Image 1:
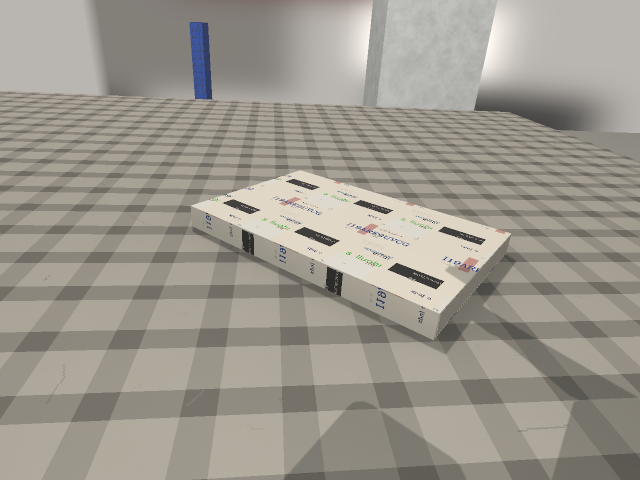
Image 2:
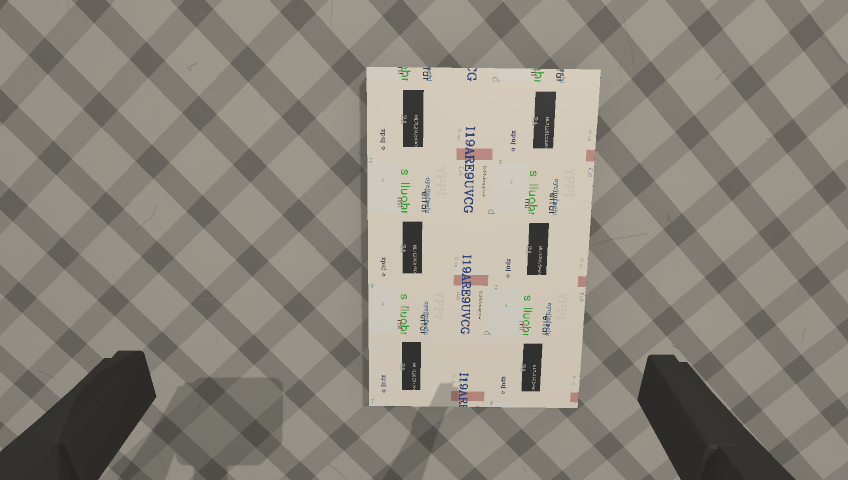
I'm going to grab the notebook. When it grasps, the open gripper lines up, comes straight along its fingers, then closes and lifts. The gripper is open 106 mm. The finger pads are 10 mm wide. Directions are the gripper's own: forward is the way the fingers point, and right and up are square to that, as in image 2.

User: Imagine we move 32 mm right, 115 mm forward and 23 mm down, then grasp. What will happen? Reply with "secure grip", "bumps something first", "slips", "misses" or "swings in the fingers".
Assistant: secure grip

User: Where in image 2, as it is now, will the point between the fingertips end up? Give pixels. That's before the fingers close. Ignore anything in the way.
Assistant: (481, 245)

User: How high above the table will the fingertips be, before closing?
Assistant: 9 mm

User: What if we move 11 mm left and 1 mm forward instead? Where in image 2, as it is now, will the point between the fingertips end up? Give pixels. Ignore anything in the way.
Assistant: (347, 371)
